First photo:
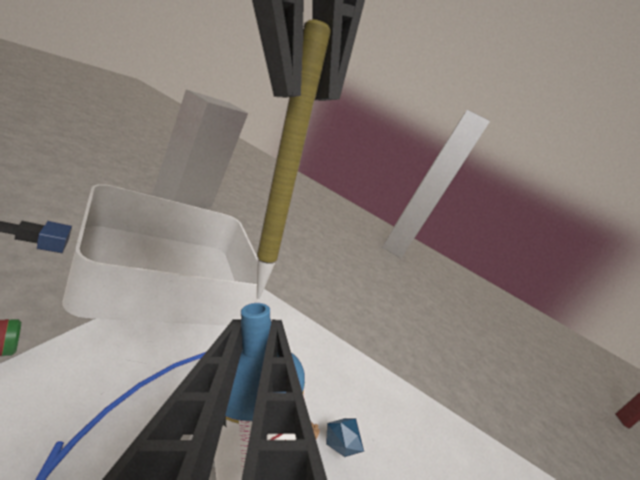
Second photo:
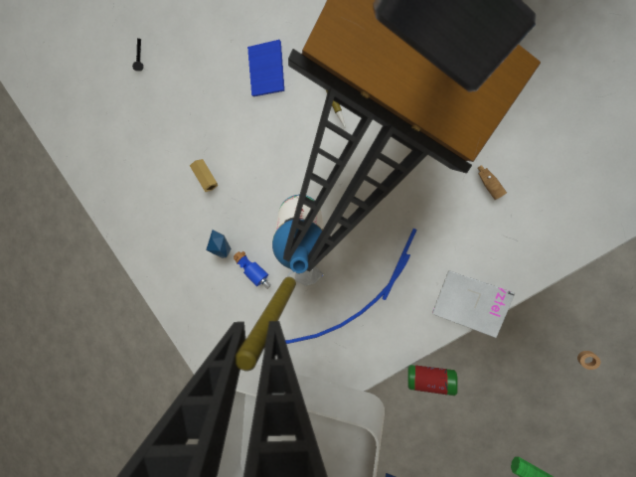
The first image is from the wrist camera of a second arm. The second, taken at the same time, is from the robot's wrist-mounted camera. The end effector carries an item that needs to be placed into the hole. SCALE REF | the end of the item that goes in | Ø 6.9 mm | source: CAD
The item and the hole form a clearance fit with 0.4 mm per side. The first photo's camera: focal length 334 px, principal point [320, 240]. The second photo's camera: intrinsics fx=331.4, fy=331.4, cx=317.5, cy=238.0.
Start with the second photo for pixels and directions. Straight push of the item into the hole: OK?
No. Swing the item's back end 10 degrees right and 9 degrees to the far side, pivoting on its tip. Shift the item 2 mm right and 4 mm to the near side. Then slide it straight in.
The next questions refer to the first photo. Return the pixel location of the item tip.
[258, 298]
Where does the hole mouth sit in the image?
[255, 309]
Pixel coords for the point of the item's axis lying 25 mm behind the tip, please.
[270, 240]
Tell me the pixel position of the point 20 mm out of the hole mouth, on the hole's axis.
[254, 260]
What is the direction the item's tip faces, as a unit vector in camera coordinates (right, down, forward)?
[-0.25, 0.90, 0.35]
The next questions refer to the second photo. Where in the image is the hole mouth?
[299, 265]
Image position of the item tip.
[295, 272]
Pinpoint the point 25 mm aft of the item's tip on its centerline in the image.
[286, 287]
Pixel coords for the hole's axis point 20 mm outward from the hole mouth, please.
[298, 281]
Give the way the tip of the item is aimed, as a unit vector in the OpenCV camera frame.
[0.12, -0.22, 0.97]
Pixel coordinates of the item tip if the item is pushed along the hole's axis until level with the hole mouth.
[295, 271]
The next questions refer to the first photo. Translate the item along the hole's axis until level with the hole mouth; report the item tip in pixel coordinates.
[258, 303]
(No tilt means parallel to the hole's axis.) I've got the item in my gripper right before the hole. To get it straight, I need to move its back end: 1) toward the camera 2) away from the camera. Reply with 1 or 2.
2
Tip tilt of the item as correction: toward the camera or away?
As correction, the tip should be tilted 5° toward the camera.
